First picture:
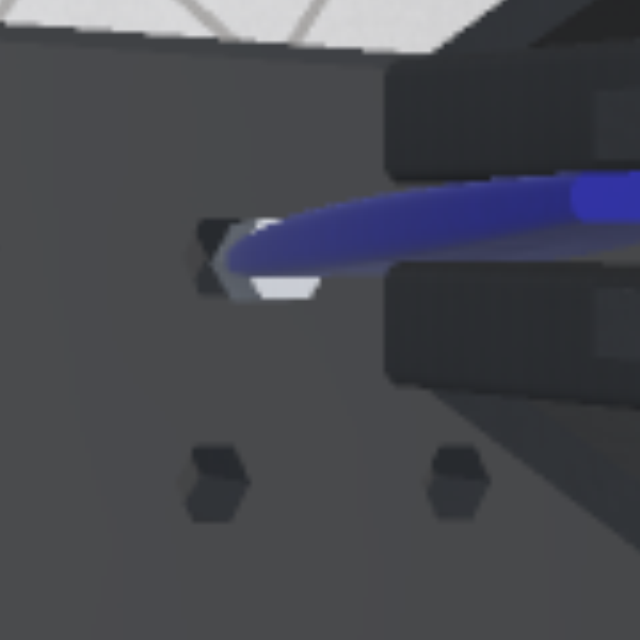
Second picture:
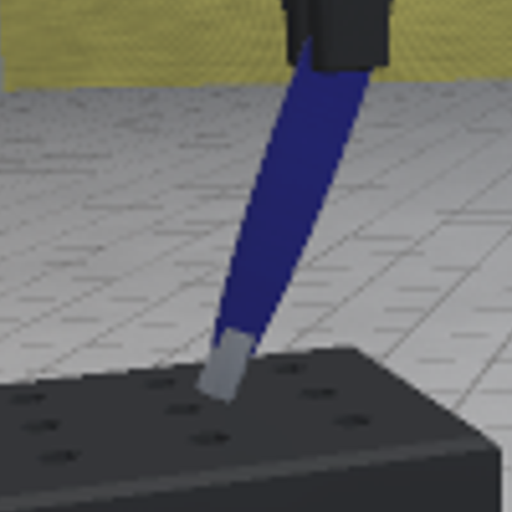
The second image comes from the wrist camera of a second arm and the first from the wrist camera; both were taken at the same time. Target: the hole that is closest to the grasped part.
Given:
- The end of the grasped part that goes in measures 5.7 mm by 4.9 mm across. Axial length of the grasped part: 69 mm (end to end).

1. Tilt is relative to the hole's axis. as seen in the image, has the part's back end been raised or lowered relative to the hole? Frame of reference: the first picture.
it's been raised.
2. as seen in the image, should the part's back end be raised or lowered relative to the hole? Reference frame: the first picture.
it should be lowered.
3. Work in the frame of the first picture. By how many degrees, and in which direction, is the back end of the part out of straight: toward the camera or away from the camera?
23°, toward the camera
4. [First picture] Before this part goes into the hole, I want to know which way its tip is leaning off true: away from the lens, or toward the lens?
Away from the lens
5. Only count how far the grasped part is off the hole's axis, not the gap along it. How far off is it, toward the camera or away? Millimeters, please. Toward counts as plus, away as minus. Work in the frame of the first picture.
+1.4 mm
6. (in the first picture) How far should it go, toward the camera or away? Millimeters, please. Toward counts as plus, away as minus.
-1.4 mm
